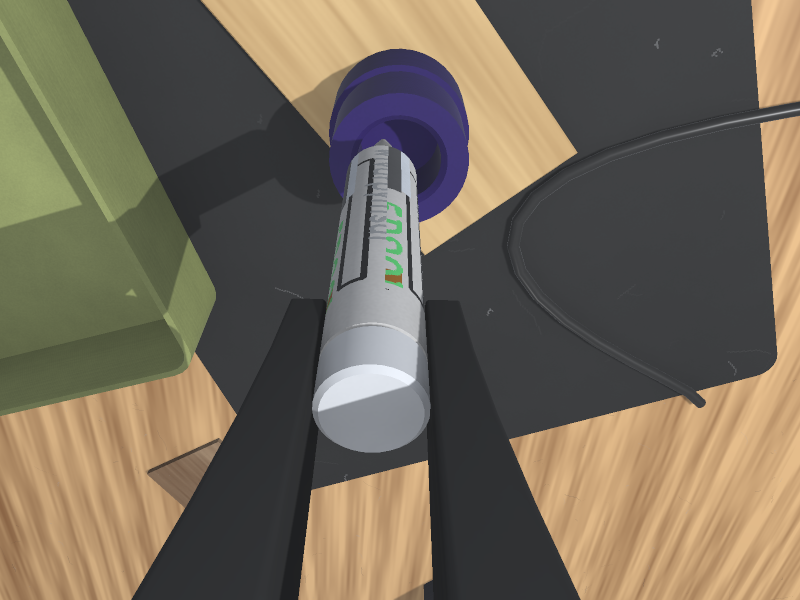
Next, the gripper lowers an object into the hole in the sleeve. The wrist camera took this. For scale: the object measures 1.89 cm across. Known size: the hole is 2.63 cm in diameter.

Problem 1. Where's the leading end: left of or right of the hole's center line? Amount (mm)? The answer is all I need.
5.1 mm left

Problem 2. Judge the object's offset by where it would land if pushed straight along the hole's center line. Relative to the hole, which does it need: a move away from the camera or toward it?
away

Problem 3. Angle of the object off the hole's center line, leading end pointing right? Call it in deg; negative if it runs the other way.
0
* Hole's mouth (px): (399, 162)
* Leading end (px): (383, 141)
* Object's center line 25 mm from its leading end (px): (381, 175)
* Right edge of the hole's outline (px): (441, 164)
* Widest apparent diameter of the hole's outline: 84 px
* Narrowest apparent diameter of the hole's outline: 79 px
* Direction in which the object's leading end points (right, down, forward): [-0.01, -0.55, 0.83]
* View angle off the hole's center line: 22°
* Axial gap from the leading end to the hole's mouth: 1.3 mm
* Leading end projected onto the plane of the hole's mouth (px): (383, 140)
